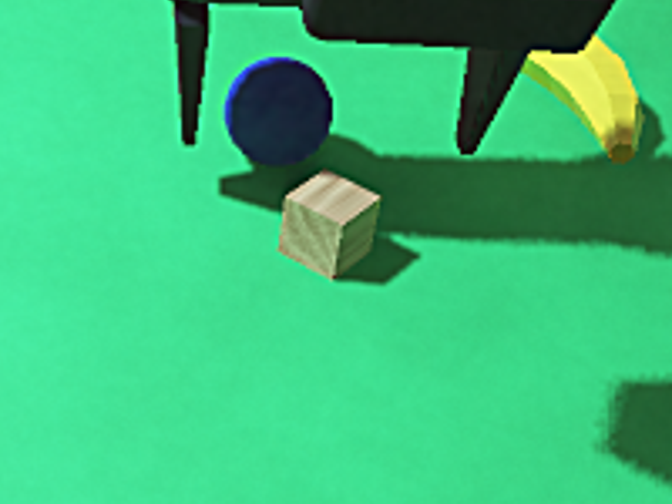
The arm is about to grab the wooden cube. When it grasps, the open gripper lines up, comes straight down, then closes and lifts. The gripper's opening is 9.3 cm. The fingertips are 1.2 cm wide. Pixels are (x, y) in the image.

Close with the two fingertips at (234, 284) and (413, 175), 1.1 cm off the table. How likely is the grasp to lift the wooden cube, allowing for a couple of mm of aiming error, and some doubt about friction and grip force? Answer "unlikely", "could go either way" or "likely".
likely
